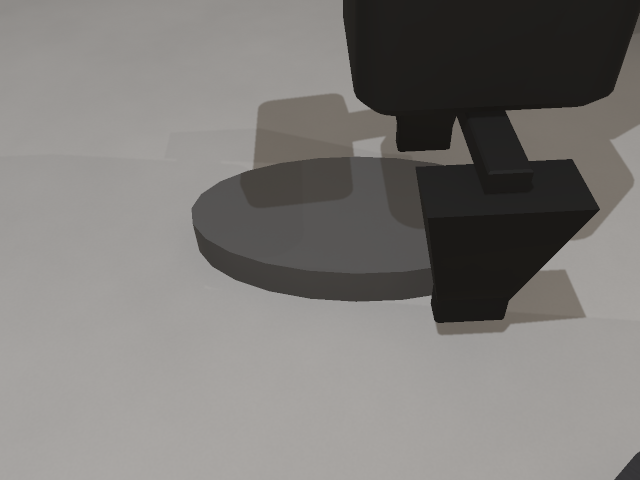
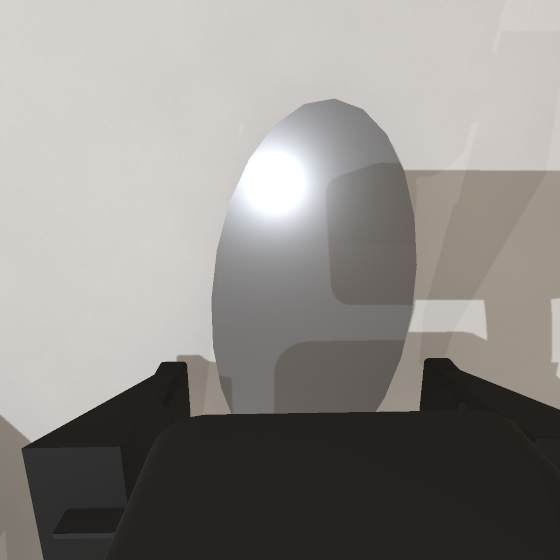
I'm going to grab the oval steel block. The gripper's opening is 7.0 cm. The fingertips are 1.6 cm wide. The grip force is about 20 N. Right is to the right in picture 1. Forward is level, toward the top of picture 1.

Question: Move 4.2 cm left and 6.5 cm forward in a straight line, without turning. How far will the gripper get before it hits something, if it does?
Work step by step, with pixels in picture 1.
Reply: Path of the gripper's tip: [441, 216] to [312, 109]
Height above the table: 0.9 cm to 0.9 cm
After 1.0 cm, a finger hits the oval steel block at [411, 270].
Answer: About 1.0 cm
